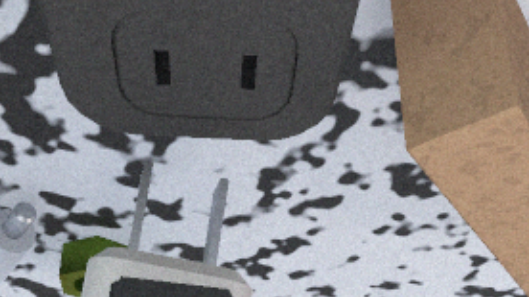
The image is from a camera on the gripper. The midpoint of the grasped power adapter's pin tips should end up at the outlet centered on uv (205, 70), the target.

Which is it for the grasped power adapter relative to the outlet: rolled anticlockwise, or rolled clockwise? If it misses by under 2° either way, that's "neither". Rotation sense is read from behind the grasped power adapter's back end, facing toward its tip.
Clockwise
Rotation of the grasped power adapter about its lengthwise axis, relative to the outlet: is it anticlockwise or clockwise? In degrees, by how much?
Clockwise, 10.9°
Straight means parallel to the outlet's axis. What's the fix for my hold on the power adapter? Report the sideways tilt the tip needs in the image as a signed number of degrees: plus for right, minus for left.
-6.1°
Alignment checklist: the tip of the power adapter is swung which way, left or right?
right
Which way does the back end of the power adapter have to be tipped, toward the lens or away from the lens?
Toward the lens
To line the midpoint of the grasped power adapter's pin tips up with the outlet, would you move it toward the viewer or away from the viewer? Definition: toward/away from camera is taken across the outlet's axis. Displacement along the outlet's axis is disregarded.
Toward
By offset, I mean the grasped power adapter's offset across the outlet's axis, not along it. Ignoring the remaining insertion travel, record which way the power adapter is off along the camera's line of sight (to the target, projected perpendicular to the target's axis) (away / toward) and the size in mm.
Away, 18.9 mm
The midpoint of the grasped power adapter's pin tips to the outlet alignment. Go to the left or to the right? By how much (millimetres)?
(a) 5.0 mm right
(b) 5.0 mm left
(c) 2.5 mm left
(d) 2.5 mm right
d
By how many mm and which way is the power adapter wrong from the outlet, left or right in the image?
2.5 mm left
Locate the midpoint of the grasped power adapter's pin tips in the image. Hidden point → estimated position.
x=184, y=175
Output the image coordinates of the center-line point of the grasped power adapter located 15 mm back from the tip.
x=170, y=260
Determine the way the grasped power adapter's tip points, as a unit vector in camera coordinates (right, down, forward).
[0.13, -0.97, 0.21]
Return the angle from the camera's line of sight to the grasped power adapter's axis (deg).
67.4°
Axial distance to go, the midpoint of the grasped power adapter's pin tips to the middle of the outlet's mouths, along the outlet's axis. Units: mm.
5.4 mm
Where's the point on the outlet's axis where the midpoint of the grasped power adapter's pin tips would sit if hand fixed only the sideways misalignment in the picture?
x=204, y=99
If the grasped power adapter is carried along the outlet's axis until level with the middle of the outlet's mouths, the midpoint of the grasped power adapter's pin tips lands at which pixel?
x=186, y=149
